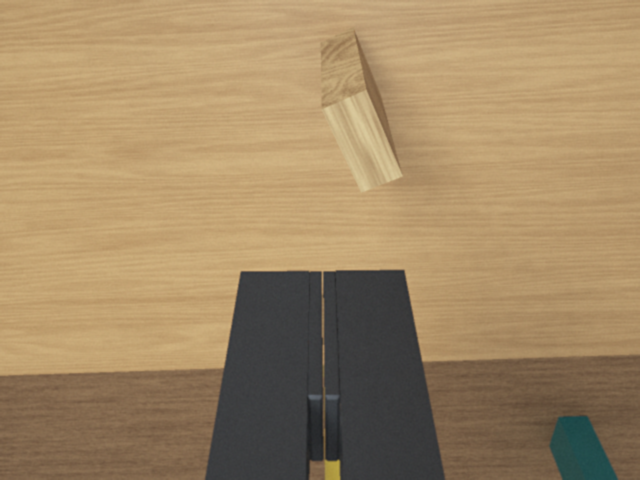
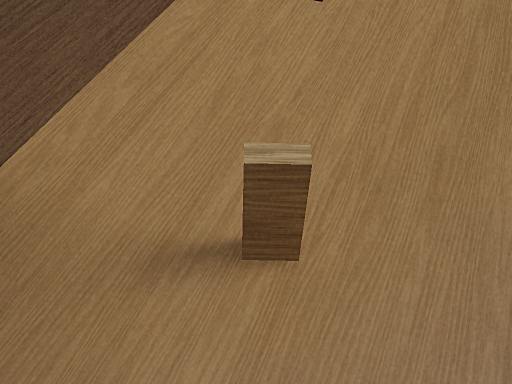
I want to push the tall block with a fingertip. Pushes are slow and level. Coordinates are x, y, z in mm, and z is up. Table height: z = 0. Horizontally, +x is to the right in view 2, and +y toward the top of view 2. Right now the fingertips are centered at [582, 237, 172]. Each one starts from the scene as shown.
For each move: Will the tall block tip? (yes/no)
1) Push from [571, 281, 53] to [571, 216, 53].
yes
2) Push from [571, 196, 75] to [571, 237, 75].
yes
